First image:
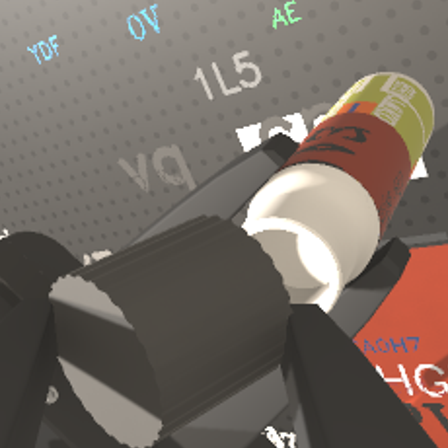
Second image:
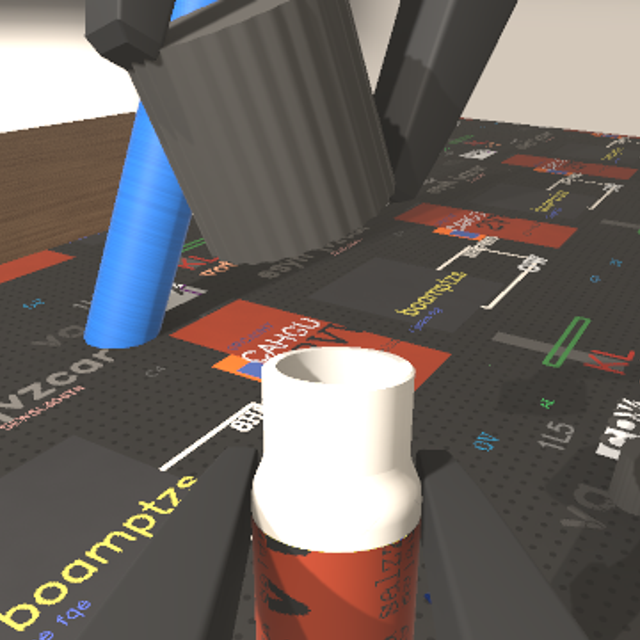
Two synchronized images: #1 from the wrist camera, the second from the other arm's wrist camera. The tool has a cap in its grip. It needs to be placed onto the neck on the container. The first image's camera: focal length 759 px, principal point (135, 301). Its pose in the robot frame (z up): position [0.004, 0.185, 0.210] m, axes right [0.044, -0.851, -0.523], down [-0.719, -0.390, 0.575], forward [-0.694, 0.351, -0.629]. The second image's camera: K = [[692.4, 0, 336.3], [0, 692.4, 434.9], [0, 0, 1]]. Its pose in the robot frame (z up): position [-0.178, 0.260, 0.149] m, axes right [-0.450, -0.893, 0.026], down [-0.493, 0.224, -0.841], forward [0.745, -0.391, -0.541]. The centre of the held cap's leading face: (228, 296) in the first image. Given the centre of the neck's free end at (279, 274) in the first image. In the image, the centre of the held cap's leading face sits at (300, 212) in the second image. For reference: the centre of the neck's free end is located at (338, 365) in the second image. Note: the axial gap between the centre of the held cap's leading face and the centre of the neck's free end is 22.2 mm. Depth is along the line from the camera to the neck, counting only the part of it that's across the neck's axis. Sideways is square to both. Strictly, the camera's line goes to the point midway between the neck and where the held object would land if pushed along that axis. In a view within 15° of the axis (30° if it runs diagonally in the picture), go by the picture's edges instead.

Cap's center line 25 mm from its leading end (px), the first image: (111, 358)
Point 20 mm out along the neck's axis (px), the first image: (245, 325)
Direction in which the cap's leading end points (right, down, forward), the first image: [0.78, -0.38, 0.50]
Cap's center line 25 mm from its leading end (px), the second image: (234, 27)
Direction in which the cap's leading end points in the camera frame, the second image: [0.30, 0.73, 0.62]
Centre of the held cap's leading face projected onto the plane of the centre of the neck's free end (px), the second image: (301, 358)
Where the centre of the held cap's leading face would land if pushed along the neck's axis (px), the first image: (269, 242)
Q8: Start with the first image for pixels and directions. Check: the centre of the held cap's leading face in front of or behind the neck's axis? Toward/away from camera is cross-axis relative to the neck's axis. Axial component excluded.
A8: In front
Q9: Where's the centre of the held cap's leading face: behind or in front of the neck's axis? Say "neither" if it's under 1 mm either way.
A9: In front
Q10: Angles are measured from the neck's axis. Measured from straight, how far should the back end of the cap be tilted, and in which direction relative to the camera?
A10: 15°, toward the camera
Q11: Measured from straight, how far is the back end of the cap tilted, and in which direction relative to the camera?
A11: 15°, away from the camera
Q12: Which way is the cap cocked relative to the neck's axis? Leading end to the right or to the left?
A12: Right
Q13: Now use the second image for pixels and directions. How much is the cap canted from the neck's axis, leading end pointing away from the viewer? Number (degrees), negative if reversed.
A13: 18
